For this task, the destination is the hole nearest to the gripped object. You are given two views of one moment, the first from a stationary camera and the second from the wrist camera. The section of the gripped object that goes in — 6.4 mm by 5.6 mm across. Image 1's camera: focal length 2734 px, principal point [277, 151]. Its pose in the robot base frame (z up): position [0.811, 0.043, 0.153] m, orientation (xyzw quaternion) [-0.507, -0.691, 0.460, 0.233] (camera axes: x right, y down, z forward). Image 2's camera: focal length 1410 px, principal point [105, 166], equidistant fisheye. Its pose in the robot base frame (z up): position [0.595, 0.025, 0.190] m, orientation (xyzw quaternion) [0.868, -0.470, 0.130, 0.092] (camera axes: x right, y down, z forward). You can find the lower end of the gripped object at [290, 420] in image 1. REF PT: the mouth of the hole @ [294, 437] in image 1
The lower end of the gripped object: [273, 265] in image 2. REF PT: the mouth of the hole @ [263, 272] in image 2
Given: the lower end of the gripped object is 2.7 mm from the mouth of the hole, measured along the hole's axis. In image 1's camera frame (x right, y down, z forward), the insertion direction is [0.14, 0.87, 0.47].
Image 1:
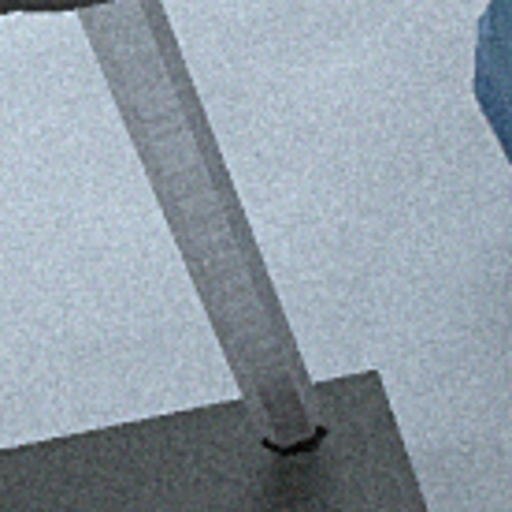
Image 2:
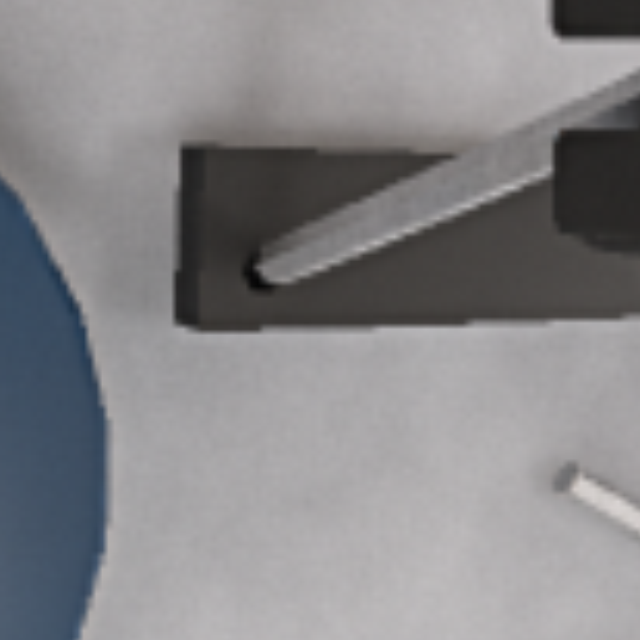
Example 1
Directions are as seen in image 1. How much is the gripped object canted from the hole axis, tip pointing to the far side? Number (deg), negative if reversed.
20

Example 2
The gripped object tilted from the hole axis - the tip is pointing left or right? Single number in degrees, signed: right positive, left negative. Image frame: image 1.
8

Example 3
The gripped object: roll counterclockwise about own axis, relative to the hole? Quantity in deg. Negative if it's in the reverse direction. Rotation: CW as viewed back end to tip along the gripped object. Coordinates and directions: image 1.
4
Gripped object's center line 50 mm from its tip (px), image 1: [144, 68]
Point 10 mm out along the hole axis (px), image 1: [279, 347]
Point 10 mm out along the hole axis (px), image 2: [294, 280]
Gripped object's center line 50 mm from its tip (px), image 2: [516, 159]
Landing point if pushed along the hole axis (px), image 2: [265, 263]
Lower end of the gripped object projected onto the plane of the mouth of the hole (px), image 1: [294, 444]
